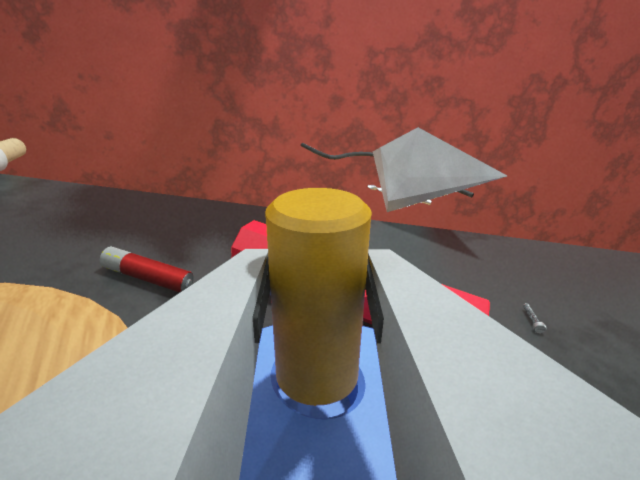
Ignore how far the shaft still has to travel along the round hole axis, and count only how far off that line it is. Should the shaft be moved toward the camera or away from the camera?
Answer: away from the camera
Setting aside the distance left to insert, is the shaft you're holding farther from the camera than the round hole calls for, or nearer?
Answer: Nearer
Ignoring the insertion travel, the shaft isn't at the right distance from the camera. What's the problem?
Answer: It's too close to the camera.
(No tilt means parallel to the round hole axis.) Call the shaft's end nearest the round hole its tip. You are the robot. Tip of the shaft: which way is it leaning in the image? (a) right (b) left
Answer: a
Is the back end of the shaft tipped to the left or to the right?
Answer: left
